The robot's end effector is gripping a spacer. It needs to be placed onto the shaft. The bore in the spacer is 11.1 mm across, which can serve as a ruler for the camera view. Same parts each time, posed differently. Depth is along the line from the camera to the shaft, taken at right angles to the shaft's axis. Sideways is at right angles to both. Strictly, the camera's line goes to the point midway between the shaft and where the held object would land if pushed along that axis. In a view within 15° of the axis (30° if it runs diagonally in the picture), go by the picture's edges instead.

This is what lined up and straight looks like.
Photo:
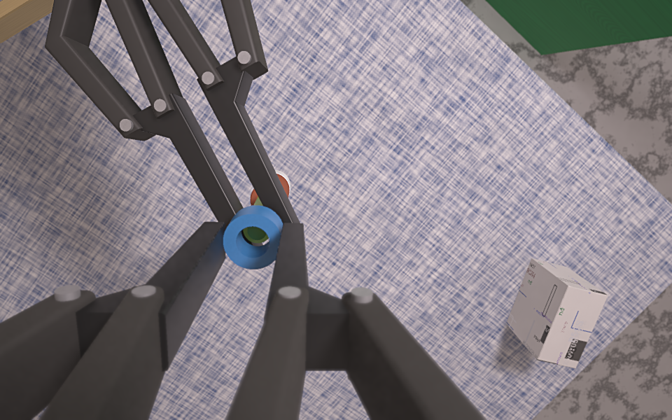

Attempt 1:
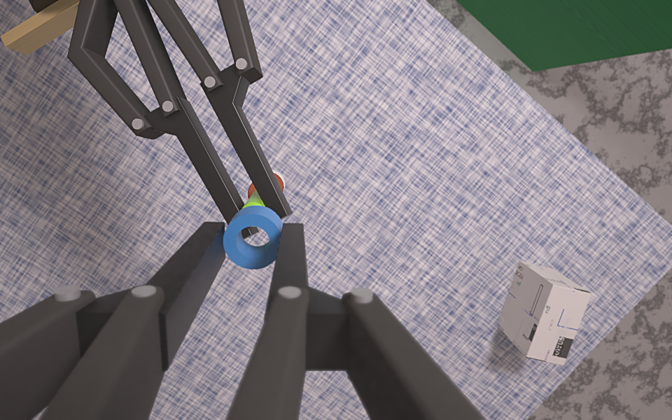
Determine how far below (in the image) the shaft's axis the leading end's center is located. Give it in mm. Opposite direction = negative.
0.8
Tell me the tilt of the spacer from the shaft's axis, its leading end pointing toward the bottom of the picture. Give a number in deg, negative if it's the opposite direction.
-2.4
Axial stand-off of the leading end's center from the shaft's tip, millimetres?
Can't tell exactly from nearly end-on: probably 12 to 32 mm. A look from the side would help.

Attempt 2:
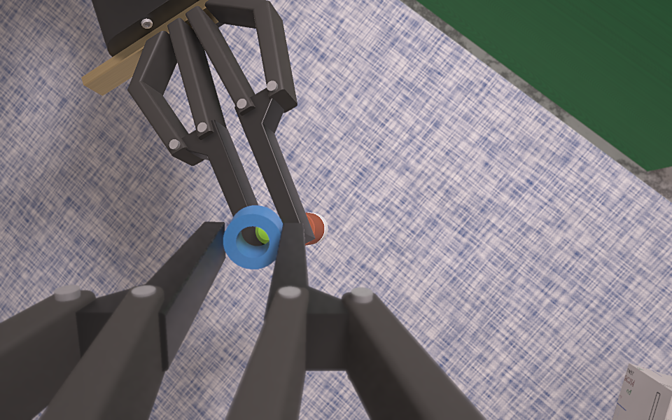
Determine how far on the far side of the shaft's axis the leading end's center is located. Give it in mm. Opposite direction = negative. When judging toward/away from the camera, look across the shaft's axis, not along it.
-0.1
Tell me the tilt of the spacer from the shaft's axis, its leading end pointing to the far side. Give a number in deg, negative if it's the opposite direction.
11.8
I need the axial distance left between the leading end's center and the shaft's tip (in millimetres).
11.8

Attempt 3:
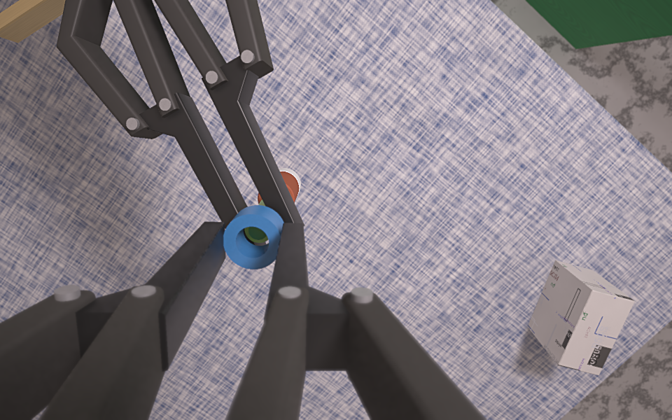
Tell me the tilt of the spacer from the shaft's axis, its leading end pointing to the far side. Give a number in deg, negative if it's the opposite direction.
-0.2
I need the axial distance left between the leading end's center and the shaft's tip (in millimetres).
0.4

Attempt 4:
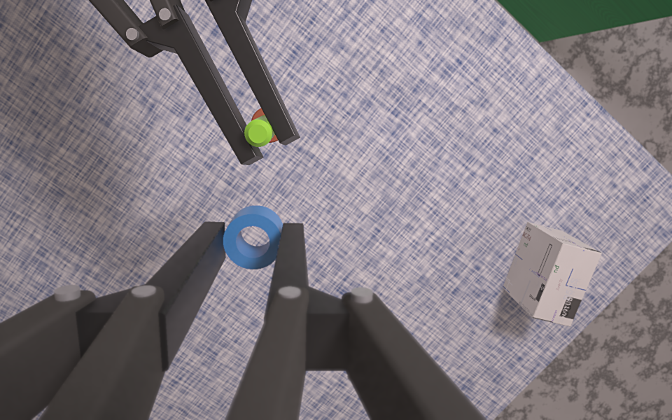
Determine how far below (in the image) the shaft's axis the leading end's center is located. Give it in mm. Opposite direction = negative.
33.3
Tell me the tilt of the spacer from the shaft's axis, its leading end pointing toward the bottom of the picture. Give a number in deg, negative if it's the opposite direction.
0.0
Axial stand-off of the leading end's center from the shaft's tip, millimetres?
Can't tell exactly from nearly end-on: probably 7 to 25 mm. A look from the side would help.
